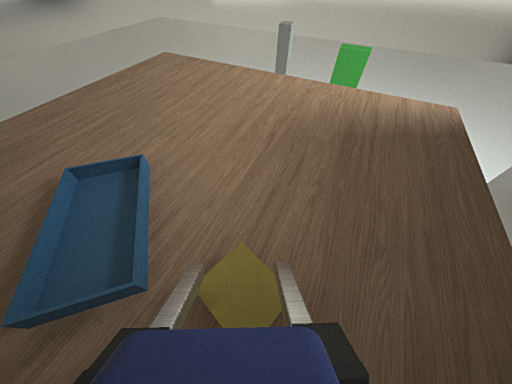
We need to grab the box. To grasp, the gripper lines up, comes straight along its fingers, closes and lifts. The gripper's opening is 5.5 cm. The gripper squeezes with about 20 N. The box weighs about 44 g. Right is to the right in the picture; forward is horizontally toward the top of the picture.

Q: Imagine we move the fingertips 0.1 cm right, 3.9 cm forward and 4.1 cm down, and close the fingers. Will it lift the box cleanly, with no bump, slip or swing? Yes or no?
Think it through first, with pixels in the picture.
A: Open fingertips: [219, 244] and [269, 243]
Their height above the table: 3.9 cm
Way in: clear.
The fingers overlap it by 0.3 cm from their tips.
They meet a corner or a slope.
That's too steep for friction to hold.
Answer: No

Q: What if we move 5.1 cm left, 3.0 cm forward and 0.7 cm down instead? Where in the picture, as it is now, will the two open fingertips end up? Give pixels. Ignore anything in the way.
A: [155, 238] and [215, 237]

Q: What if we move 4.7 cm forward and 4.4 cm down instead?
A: [219, 238] and [268, 238]
